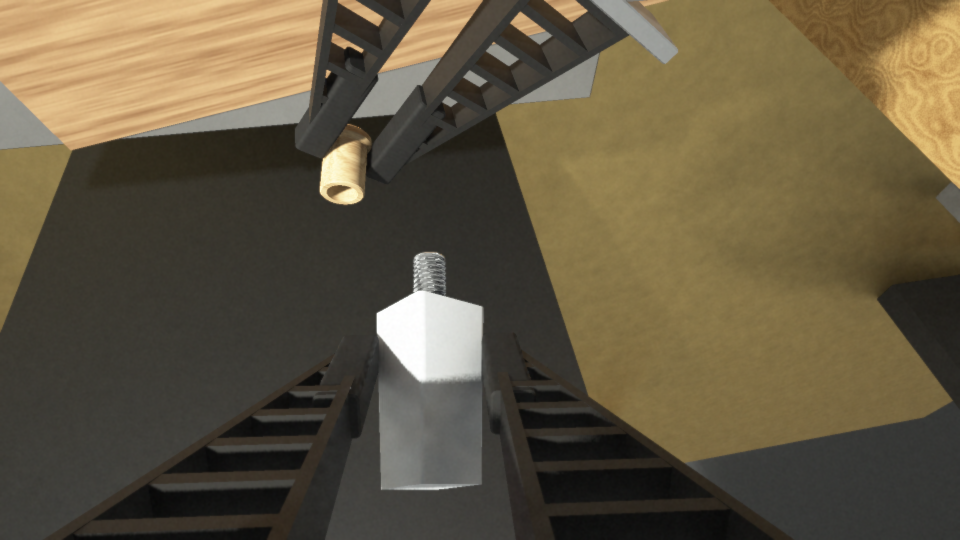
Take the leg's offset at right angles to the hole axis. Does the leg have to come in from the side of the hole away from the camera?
No

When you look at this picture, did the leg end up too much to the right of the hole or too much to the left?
right

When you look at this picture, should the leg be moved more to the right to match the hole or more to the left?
left
